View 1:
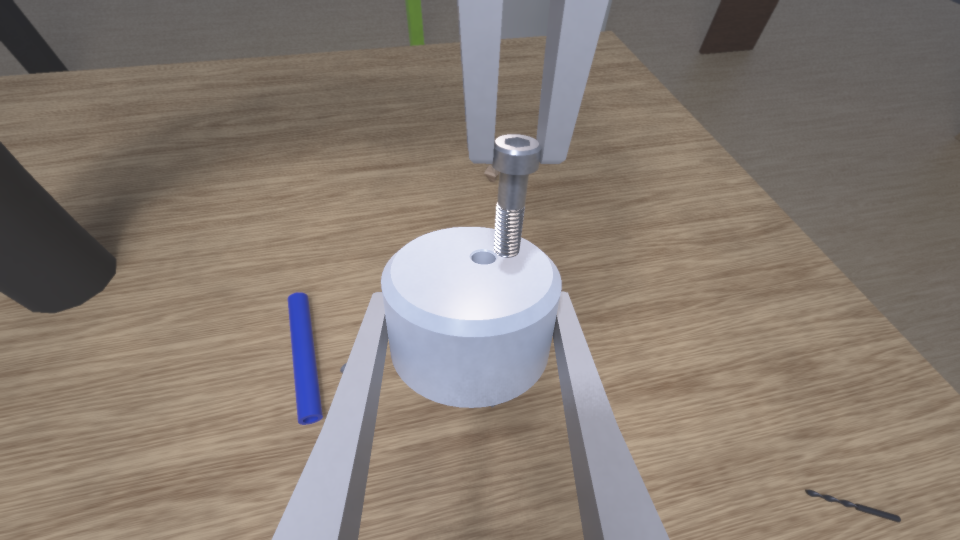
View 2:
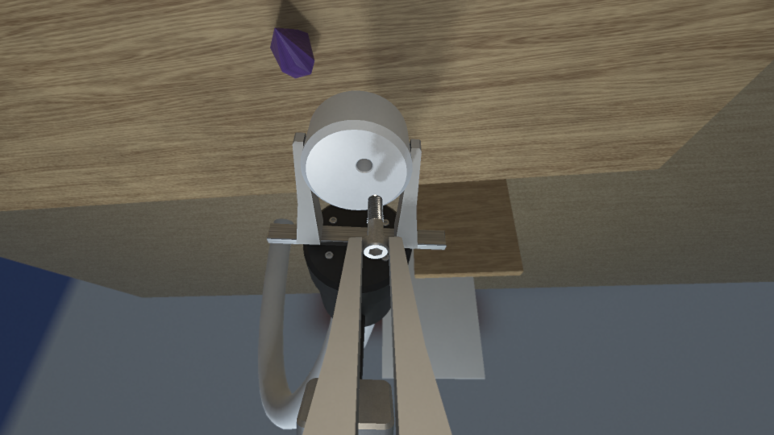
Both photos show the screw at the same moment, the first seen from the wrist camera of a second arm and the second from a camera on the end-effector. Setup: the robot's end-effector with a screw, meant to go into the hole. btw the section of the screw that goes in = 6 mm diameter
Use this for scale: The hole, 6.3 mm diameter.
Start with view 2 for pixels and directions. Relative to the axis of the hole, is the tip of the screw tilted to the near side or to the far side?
near side

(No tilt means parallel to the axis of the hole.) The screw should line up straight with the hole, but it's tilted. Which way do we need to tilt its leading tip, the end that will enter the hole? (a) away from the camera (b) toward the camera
a

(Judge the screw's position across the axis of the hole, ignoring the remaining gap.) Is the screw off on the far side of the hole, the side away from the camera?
Yes

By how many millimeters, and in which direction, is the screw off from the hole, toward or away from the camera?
10.1 mm away from the camera
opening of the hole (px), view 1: [483, 256]
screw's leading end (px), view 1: [506, 250]
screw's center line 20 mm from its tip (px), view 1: [514, 167]
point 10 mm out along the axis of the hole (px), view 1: [485, 222]
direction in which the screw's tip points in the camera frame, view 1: [-0.04, 0.78, 0.63]
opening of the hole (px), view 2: [364, 165]
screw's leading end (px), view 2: [375, 199]
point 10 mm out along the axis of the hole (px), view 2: [364, 182]
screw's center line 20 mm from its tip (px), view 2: [375, 240]
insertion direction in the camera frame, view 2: [-0.03, -0.72, 0.70]
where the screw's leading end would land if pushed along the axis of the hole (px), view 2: [375, 186]
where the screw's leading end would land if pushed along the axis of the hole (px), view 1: [504, 280]

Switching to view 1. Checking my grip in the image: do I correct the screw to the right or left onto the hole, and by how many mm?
Left, 5.4 mm

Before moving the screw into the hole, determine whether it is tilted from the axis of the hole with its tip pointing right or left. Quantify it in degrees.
left, 1 deg
